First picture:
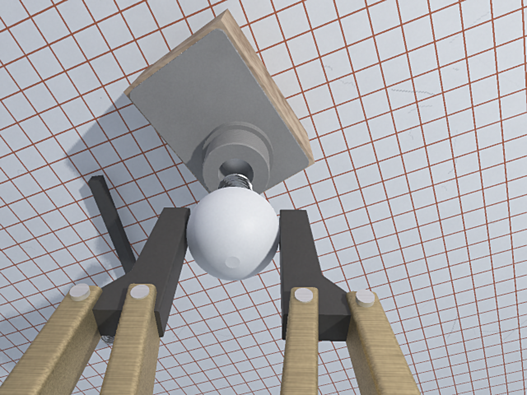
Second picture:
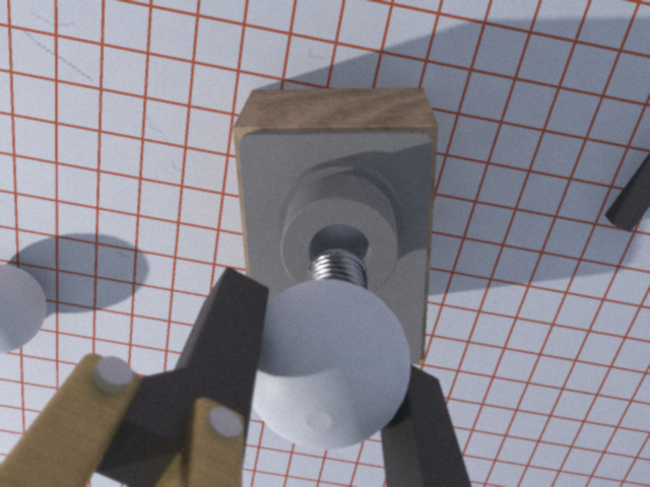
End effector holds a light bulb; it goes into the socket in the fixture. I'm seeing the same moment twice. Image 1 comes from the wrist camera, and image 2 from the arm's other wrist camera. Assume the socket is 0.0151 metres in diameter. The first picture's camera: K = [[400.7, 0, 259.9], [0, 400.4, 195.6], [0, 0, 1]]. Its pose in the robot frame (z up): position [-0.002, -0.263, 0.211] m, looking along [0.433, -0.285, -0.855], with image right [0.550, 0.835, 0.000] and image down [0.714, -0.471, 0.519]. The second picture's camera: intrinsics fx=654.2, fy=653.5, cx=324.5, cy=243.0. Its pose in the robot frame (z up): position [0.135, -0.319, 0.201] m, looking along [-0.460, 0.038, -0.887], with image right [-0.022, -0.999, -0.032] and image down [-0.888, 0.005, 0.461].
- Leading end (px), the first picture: (235, 188)
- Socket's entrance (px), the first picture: (235, 174)
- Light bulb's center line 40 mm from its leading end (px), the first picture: (233, 247)
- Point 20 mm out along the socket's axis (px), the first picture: (233, 199)
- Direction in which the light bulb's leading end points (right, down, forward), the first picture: [-0.04, -0.48, 0.88]
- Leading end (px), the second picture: (338, 274)
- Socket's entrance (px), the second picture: (339, 251)
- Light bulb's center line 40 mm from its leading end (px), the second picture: (322, 391)
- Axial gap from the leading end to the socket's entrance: 11.4 mm
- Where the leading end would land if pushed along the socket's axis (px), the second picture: (338, 250)
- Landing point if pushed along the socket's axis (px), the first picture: (236, 174)
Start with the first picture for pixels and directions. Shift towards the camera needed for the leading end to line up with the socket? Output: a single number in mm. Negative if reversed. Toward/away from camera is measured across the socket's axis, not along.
0.1
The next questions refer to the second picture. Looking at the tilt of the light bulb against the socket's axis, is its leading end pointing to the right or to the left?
Right
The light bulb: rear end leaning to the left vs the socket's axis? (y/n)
Yes
